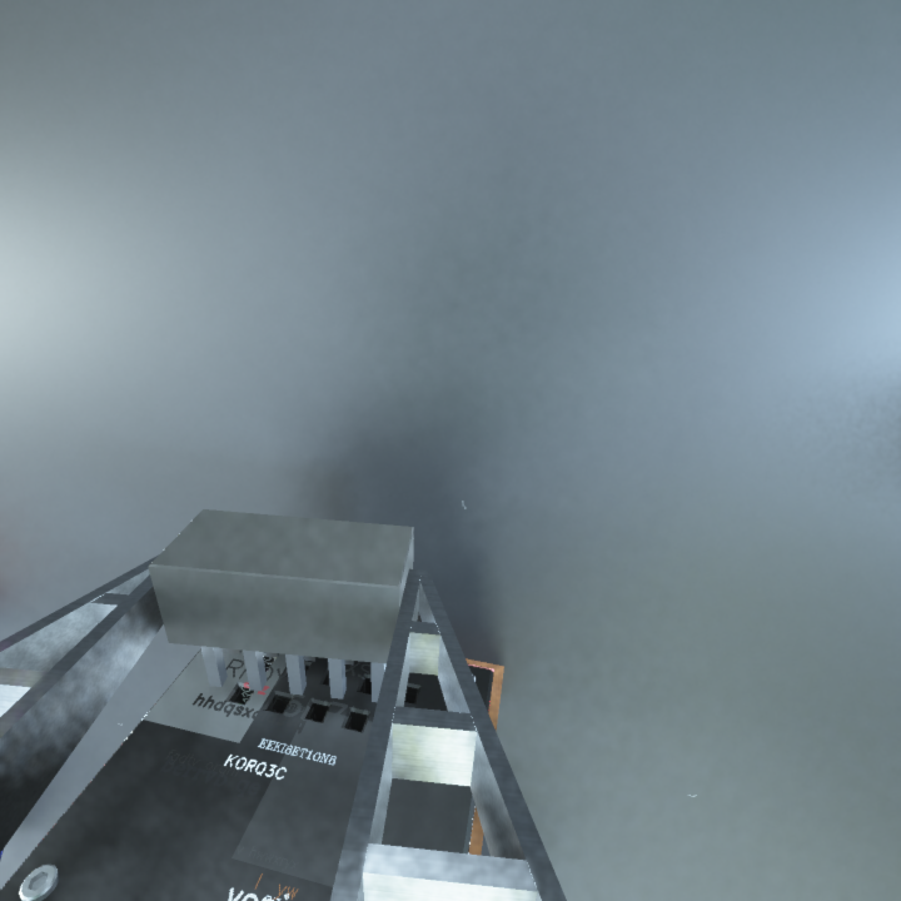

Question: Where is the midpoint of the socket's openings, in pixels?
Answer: (325, 693)
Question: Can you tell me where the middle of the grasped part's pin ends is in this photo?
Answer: (305, 672)
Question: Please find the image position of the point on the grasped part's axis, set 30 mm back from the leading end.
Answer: (292, 553)
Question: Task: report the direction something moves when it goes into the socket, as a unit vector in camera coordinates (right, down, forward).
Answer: [-0.05, 0.90, 0.44]
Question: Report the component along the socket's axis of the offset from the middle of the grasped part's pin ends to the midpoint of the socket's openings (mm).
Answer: 2.4 mm
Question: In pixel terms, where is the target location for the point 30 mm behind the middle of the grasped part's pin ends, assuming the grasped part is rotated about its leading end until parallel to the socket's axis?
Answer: (292, 553)
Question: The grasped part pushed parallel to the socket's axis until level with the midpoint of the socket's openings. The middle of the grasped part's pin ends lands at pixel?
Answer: (306, 680)
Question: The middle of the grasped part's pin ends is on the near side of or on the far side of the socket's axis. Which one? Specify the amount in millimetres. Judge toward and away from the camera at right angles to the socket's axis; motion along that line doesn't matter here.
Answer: Far side, 4.1 mm
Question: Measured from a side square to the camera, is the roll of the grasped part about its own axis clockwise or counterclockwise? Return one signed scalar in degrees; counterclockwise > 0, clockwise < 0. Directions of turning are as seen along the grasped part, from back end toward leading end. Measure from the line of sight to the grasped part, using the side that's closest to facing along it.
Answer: -23.4
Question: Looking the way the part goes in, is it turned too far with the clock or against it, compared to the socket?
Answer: Against it
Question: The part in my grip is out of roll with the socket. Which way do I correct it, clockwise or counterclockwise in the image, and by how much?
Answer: Clockwise, by 7.5°.
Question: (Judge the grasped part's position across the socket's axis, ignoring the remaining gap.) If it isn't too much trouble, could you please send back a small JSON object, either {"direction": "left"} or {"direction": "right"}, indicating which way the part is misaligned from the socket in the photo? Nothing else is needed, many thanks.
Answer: {"direction": "left"}
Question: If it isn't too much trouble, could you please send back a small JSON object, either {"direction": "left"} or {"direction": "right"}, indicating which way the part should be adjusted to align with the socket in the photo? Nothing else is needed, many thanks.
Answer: {"direction": "right"}
